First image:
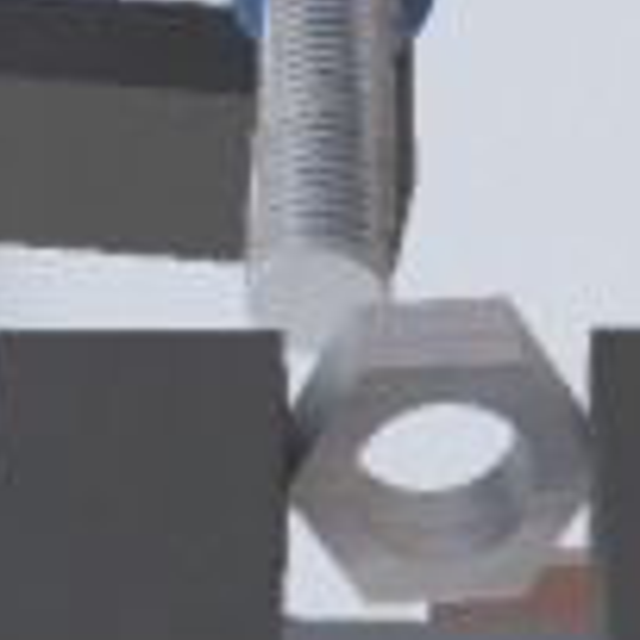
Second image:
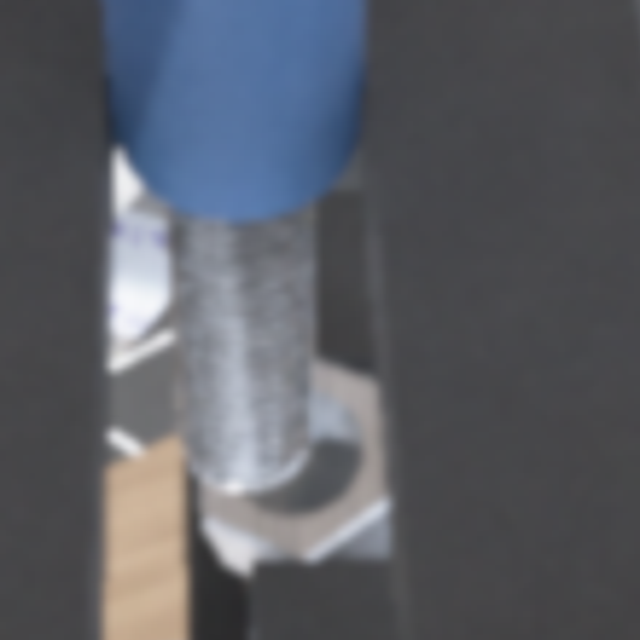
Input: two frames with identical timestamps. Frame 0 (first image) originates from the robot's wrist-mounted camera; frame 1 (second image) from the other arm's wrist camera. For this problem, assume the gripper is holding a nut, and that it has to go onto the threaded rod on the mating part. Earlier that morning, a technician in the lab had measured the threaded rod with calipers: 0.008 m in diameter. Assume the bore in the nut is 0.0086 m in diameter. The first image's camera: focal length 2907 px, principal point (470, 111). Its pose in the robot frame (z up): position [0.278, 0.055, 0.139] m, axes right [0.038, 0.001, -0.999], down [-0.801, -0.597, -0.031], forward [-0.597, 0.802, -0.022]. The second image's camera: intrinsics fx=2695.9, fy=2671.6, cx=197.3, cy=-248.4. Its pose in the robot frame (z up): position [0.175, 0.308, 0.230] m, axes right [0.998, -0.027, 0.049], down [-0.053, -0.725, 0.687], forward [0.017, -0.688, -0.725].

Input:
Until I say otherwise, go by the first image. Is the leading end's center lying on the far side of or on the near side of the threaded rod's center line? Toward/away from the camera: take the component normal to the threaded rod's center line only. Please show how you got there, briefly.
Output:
The first image: leading end at (431, 413), threaded rod at (317, 304)
The second image: leading end at (297, 452), threaded rod at (245, 434)
Let g be the gap along the axis, d the offset away from the first image's camera, and s the offset to the right in the first image
s ≈ 5.9 mm
In the first image it looks 5.1 mm out along the axis: 0.65 g + 0.76 d - 0.02 s = 5.1
In the second image it looks 3.3 mm across the axis (right is positive): -1.0 d - 0.04 s = 3.3
Solving: g = 12.2 mm, d = -3.5 mm
Answer: Near side
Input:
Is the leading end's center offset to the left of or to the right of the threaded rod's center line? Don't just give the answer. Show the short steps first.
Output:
Leading end at (431, 413), threaded rod at (317, 304)
Gap along the axis ≈ 12.1 mm
Pushed straight on, it lands at (431, 255)
Its miss has a component of 112.7 px right
Scale that way ≈ 19.24 px/mm
Offset = 112.7 / 19.24 = 5.9 mm
Answer: Right
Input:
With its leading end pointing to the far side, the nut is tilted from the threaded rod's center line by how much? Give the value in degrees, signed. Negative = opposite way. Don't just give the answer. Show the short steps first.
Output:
If it were straight, the nut would be seen about 43° from end-on
It's seen about 30° from end-on
Its back end leans 43 - 30 = 13° to the near side, so its leading end points to the far side
Answer: 13
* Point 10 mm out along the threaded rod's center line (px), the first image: (311, 434)
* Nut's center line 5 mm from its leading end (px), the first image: (440, 466)
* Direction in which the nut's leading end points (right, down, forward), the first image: [-0.10, -0.40, 0.91]
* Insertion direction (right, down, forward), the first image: [-0.01, -0.60, 0.80]
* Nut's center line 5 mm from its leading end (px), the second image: (315, 486)
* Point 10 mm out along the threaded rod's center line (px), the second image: (247, 522)
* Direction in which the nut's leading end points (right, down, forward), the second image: [-0.25, -0.63, -0.74]
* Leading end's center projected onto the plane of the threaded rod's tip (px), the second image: (297, 345)
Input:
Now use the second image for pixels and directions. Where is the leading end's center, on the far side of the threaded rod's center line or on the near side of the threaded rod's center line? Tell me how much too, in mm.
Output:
6.1 mm to the far side
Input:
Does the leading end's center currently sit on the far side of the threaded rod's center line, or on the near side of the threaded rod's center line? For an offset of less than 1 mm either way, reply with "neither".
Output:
Far side
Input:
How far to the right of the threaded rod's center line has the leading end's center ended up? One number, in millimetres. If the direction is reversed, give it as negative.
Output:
3.2
